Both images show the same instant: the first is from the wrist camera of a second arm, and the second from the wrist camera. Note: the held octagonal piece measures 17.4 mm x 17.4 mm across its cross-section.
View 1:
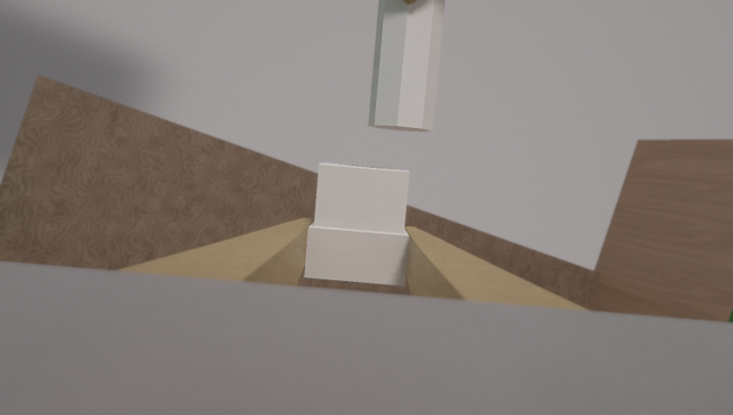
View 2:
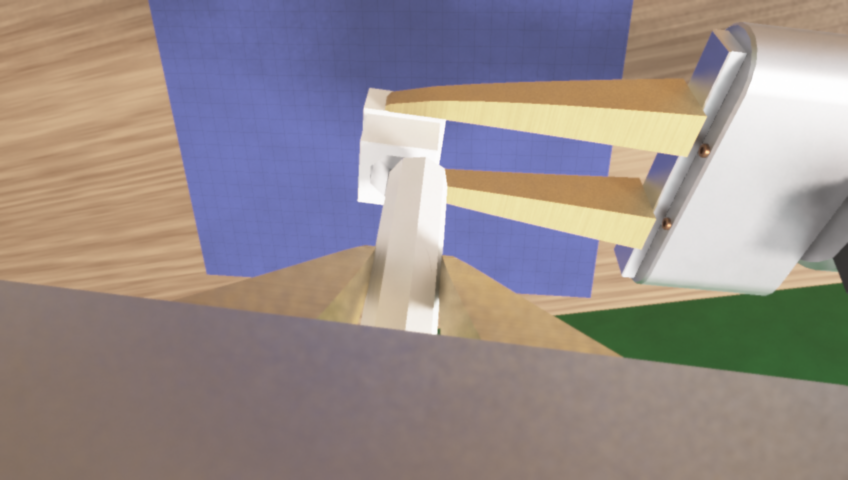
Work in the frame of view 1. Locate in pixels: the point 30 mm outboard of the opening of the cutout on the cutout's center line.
(372, 67)
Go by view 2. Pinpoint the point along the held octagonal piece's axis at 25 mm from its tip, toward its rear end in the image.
(411, 232)
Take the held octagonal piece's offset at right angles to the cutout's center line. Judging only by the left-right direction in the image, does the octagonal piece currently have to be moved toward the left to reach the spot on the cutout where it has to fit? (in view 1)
Yes
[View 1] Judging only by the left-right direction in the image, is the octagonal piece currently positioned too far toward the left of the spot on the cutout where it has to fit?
No
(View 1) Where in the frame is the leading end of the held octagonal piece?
(400, 128)
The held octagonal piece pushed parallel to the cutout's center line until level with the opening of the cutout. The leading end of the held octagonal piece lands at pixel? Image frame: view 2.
(421, 158)
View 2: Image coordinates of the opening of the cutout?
(396, 177)
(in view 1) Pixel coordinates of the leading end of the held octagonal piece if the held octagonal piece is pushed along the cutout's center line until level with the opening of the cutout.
(396, 169)
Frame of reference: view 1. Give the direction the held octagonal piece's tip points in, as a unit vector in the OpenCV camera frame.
[-0.09, 0.99, 0.09]
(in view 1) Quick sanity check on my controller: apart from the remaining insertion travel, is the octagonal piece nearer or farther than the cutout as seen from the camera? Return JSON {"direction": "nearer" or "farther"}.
{"direction": "nearer"}
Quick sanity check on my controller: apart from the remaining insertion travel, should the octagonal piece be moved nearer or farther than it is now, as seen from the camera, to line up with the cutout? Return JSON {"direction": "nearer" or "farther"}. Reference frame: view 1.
{"direction": "farther"}
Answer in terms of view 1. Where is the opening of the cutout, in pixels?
(364, 166)
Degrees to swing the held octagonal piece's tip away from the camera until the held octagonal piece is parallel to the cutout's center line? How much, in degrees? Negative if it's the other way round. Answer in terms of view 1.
0
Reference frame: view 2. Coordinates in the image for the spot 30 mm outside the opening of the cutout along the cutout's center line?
(385, 236)
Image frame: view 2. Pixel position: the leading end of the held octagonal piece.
(418, 179)
